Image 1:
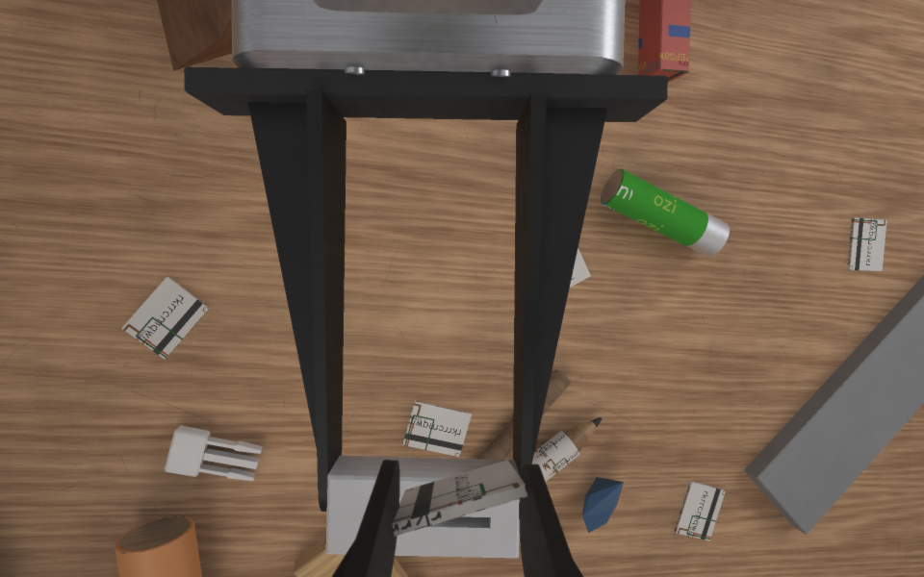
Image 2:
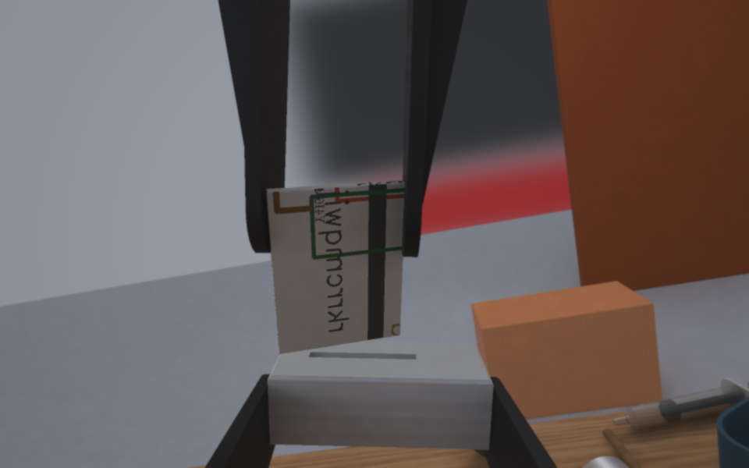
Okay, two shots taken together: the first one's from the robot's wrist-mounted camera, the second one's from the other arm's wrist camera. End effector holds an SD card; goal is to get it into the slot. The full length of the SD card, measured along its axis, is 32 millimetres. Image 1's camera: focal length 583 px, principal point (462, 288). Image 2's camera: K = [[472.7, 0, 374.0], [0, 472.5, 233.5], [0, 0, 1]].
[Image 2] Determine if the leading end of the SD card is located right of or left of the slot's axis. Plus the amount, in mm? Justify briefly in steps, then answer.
Leading end at (340, 341), slot at (362, 355)
Gap along the axis ≈ 9.8 mm
Pushed straight in, it lands at (340, 387)
Its miss has a component of 21.7 px left
Scale that way ≈ 4.64 px/mm
Offset = 21.7 / 4.64 = 4.7 mm
So: Left, 4.7 mm

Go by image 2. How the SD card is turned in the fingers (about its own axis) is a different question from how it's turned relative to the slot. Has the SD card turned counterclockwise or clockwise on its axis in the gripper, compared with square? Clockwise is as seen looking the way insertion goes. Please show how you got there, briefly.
Across its leading end, its midline runs from (278, 351) to (398, 332)
Square in the fingers, that would run from (279, 340) to (401, 343)
So it's rolled about 17° counterclockwise
So: Counterclockwise

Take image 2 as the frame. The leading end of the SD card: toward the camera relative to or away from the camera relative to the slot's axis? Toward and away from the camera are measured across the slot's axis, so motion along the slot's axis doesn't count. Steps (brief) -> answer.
Image 2: leading end at (340, 341), slot at (362, 355)
Image 1: leading end at (457, 479), slot at (440, 521)
Let g be the gap along the axis, d the offset away from image 2's camera, and s the offset to the right in image 2
s ≈ -4.7 mm
In image 2 it looks 2.6 mm out along the axis: 0.9 g + 0.44 d + 0.01 s = 2.6
In image 1 it looks -9.0 mm out along the axis: 0.4 g + 0.91 d + 0.07 s = -9.0
Solving: g = 9.7 mm, d = -13.8 mm
So: Toward

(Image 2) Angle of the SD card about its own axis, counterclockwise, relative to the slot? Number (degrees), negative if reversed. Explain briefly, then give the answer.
Across its leading end, its midline runs from (278, 351) to (398, 332)
Matched to the slot, that would run from (279, 340) to (401, 343)
So it's rolled about 17° counterclockwise
So: +17

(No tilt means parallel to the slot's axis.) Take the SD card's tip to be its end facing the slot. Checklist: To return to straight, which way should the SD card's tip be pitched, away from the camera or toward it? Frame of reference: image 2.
The tip should be pitched 11° toward the camera.

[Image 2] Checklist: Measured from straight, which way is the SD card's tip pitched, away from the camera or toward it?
The tip is pitched 11° away from the camera.
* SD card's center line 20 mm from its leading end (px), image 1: (459, 496)
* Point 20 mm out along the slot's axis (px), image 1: (438, 562)
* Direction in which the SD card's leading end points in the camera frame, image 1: [-0.02, 0.16, 0.99]
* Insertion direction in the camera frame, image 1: [-0.02, -0.03, 1.00]
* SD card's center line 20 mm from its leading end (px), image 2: (338, 249)
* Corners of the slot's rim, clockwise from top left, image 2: (310, 351), (415, 354), (416, 359), (308, 357)
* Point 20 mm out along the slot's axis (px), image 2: (363, 272)
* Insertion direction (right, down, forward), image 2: [-0.01, 0.98, 0.21]
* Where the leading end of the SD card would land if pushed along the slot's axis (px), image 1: (457, 465)

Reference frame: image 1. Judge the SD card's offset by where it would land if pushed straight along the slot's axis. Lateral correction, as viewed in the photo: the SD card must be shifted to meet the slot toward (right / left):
Left

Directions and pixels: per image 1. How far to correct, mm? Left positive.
4.0 mm
